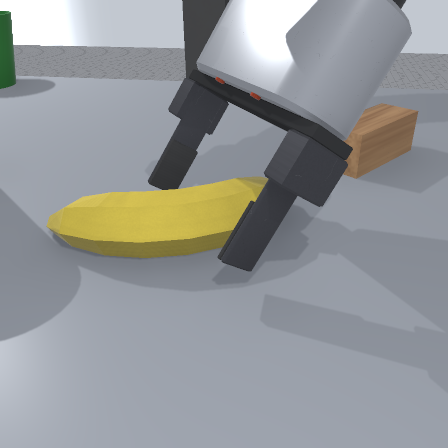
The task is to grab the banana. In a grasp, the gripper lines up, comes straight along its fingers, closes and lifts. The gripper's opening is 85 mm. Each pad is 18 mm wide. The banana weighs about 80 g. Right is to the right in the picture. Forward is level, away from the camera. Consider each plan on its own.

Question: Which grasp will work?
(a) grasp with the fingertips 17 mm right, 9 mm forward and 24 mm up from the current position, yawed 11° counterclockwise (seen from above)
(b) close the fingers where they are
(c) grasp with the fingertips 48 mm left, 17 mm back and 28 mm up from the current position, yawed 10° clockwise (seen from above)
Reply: (b)

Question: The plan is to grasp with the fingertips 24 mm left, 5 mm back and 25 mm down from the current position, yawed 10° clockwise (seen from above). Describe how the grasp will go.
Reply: A finger hits the table on the way in.

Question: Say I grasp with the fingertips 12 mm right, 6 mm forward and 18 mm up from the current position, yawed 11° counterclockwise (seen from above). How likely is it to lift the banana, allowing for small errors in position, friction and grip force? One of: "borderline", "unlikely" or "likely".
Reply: borderline

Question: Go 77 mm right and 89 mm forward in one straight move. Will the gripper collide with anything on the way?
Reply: No.

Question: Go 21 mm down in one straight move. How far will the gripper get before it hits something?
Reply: About 10 mm
